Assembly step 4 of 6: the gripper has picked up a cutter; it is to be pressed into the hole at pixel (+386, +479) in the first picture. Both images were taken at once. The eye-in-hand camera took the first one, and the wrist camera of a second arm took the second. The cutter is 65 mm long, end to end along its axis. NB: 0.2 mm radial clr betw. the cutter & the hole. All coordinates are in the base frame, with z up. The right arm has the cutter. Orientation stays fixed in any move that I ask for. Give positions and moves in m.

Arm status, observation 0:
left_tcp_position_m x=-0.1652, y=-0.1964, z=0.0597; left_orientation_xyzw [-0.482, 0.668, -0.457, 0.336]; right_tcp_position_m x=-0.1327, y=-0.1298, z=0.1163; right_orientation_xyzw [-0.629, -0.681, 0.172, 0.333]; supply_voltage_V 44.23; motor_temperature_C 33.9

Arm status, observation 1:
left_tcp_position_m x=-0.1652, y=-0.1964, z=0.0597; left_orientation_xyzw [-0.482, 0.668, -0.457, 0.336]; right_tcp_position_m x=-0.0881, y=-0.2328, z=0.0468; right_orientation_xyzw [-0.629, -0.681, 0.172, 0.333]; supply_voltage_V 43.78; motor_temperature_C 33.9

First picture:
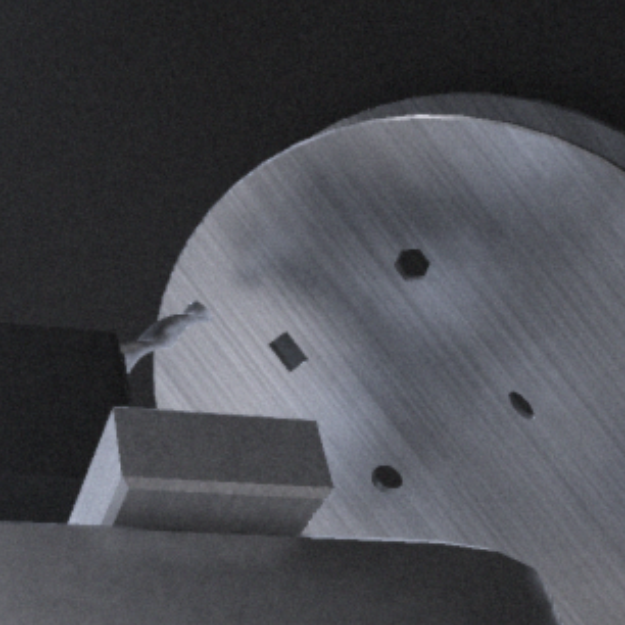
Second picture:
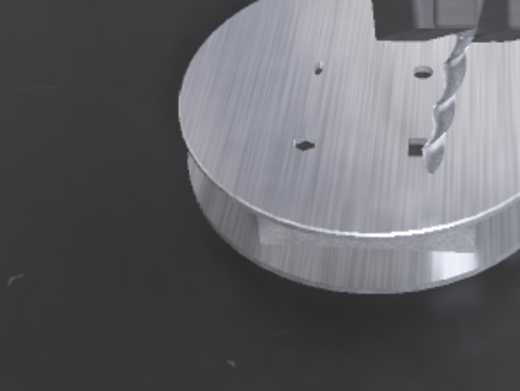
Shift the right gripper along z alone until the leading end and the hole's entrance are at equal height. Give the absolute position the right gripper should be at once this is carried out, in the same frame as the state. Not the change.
x=-0.0881, y=-0.2328, z=0.0391
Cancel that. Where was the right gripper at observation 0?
x=-0.1327, y=-0.1298, z=0.1163
